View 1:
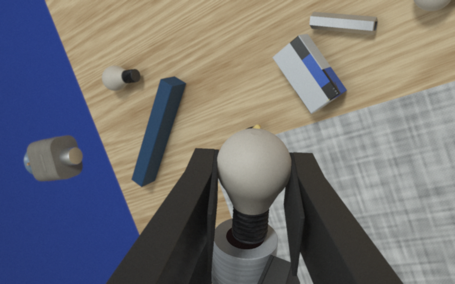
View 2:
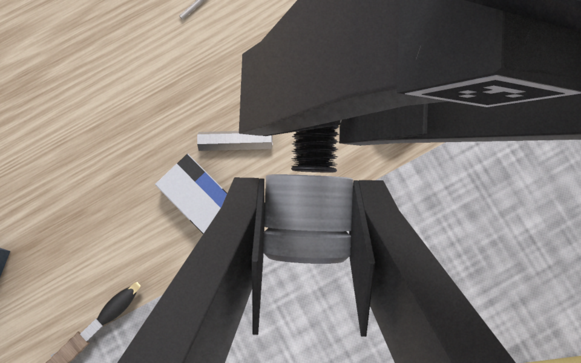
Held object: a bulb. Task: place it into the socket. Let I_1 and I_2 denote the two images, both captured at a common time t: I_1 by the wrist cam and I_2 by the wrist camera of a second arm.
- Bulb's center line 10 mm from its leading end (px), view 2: [315, 137]
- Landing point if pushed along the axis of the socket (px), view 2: [313, 177]
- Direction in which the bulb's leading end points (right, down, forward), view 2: [-0.04, 1.00, -0.03]

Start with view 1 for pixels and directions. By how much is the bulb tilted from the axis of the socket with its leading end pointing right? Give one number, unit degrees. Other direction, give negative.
0
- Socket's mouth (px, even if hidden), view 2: [309, 176]
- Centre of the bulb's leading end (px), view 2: [313, 171]
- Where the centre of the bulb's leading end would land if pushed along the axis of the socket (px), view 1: [249, 236]
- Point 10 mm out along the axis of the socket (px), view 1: [246, 215]
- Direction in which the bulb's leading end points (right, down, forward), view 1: [-0.03, 0.88, 0.47]
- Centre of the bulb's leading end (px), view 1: [249, 233]
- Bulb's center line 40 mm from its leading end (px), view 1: [255, 141]
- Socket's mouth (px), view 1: [245, 236]
